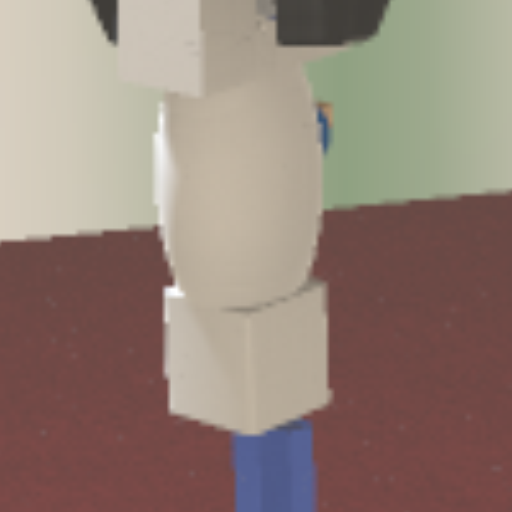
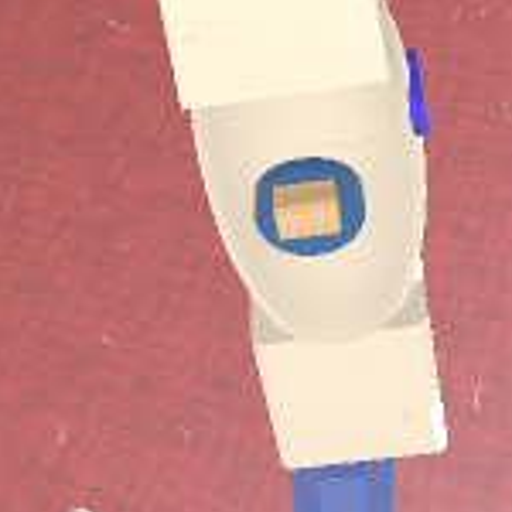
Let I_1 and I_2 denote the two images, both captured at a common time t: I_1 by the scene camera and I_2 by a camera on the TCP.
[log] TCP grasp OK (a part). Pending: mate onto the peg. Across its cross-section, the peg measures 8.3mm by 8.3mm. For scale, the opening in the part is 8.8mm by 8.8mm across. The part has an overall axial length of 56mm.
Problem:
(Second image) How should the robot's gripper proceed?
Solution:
Swing the part's top 7° right and 7° towards the camera, pivoting on its leading end. Move the part 1.7 mm left and 1.7 mm towards the camera. Then push it straight on.

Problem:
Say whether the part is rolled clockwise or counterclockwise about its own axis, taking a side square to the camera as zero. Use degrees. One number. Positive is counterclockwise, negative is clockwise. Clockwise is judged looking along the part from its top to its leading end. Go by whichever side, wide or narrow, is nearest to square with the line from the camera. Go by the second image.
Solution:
-5
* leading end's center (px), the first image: [249, 408]
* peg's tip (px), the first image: [272, 424]
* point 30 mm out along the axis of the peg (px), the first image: [263, 149]
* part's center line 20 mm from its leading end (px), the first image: [242, 232]
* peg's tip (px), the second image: [339, 432]
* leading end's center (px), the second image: [359, 400]
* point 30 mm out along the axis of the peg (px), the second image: [329, 171]
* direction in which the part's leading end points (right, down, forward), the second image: [0.18, 0.80, 0.57]
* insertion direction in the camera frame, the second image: [0.07, 0.73, 0.68]
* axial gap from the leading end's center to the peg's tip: 1.9 mm
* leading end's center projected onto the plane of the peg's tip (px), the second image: [359, 414]
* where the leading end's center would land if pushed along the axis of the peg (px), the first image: [250, 425]
